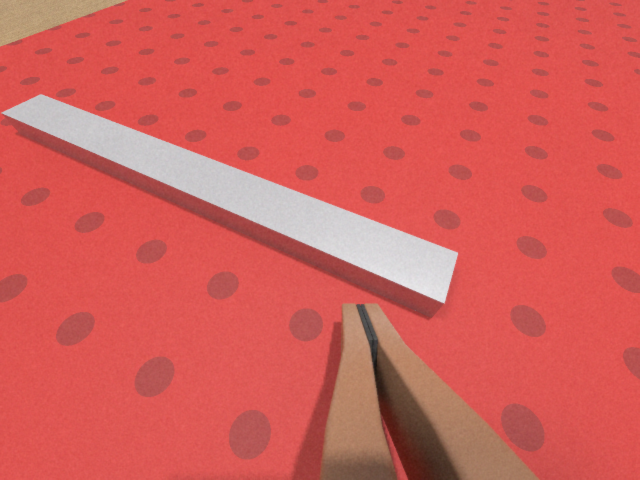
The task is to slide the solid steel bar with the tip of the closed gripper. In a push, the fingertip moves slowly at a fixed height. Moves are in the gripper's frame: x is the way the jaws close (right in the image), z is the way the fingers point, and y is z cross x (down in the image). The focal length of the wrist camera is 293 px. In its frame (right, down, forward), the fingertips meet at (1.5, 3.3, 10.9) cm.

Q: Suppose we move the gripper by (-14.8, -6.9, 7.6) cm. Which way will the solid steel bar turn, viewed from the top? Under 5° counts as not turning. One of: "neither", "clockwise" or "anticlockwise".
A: neither
